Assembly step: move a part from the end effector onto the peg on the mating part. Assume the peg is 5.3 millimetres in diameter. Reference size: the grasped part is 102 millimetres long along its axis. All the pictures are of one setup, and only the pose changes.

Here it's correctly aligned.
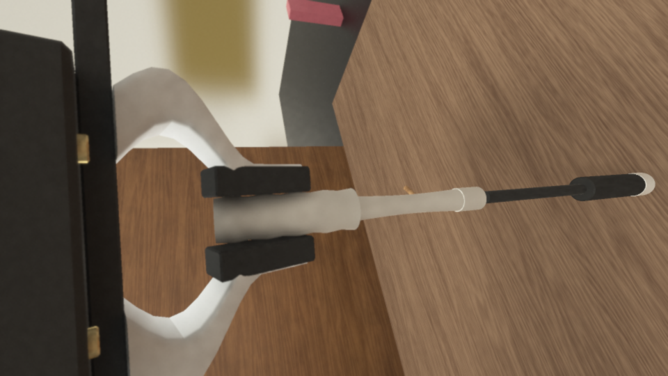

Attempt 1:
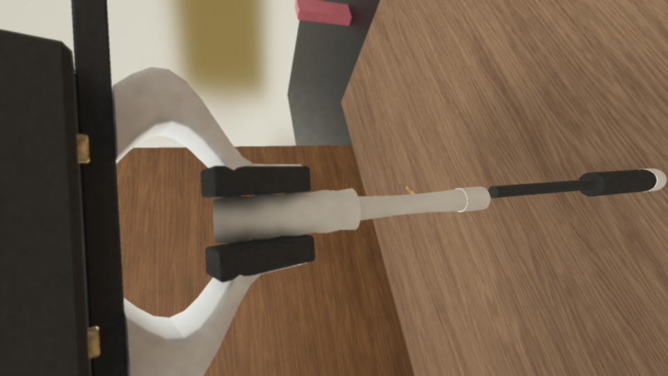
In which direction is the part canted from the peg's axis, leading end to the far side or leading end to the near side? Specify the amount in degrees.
0.0 degrees
